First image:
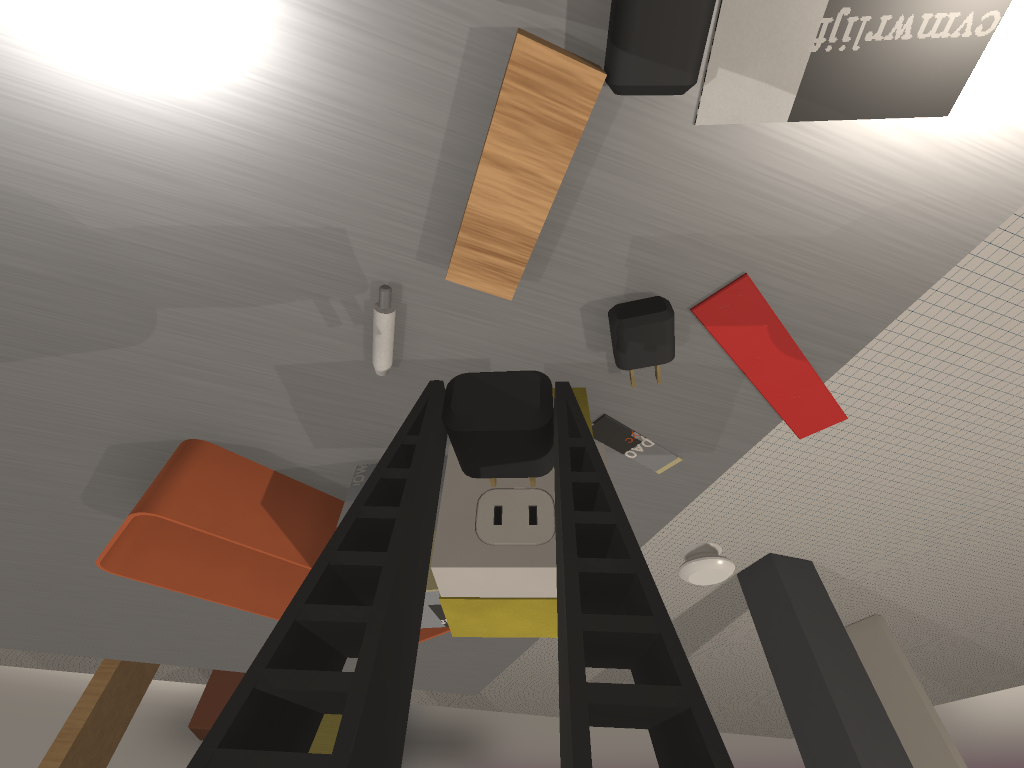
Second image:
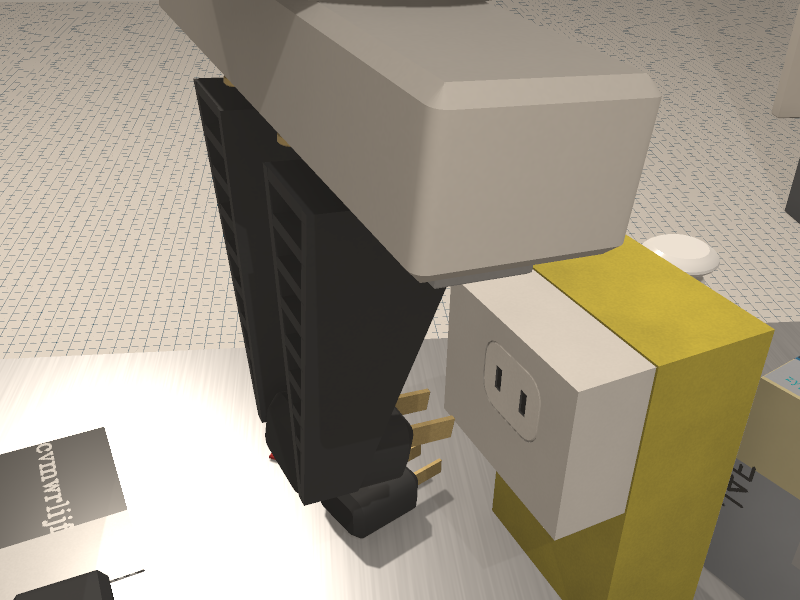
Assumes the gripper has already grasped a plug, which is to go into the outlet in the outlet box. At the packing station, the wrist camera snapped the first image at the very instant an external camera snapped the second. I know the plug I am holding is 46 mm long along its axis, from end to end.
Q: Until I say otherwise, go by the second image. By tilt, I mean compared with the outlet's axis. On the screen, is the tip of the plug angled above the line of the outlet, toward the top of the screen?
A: No
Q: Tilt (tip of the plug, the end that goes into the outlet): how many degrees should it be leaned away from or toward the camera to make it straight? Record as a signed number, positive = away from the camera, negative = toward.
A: -8°
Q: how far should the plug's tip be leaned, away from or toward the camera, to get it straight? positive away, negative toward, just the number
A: -8°
